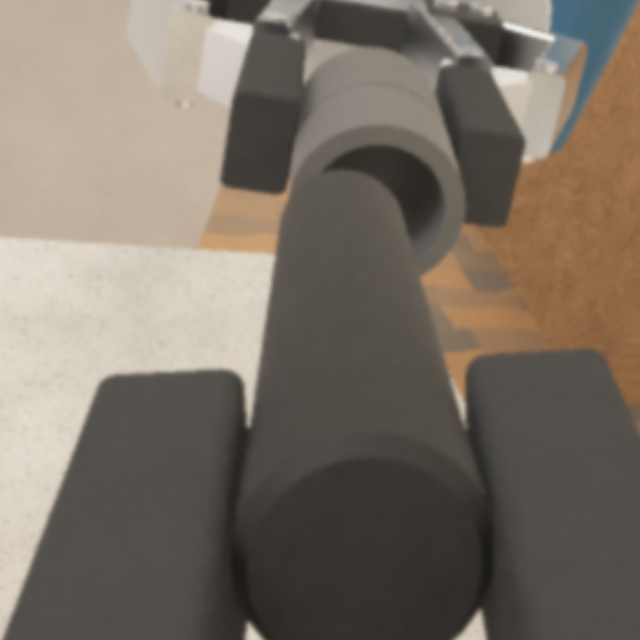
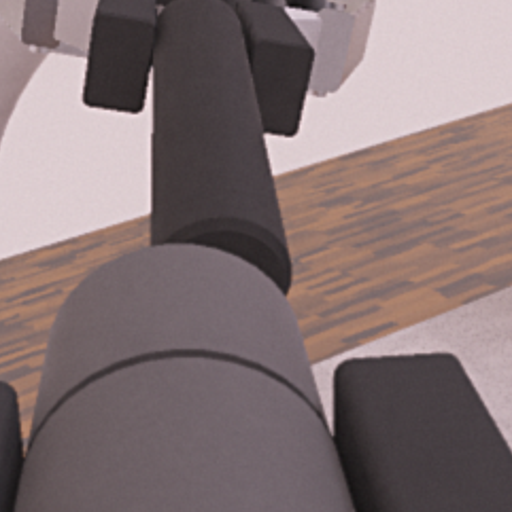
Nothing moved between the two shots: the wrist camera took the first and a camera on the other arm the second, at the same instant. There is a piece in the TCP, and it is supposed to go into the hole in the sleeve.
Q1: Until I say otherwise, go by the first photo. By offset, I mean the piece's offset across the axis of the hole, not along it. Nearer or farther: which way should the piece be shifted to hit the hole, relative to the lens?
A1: Farther

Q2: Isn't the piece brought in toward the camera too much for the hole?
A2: Yes

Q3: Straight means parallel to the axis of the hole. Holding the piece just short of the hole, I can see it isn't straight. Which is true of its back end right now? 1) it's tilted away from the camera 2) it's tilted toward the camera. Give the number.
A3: 2

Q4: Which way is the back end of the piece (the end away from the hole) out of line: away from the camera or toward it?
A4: Toward it
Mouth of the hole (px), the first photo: (377, 208)
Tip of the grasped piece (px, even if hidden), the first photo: (341, 228)
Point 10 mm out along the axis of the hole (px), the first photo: (380, 238)
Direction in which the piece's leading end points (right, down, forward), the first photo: [-0.09, -0.14, 0.99]
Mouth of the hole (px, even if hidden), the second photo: (175, 361)
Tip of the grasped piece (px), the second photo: (221, 283)
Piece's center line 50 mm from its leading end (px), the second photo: (203, 94)
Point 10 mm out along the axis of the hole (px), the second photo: (173, 312)
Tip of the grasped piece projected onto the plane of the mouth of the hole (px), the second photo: (231, 341)
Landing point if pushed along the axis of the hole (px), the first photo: (340, 190)

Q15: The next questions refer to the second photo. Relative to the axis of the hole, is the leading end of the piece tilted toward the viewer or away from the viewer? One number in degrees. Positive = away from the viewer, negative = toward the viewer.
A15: +9

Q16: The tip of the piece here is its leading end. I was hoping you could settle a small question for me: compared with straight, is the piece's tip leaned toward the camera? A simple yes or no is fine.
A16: No
